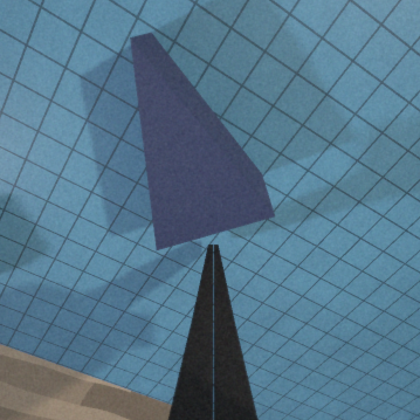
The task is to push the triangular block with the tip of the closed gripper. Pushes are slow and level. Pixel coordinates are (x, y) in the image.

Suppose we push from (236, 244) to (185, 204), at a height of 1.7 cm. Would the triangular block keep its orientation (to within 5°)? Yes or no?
No
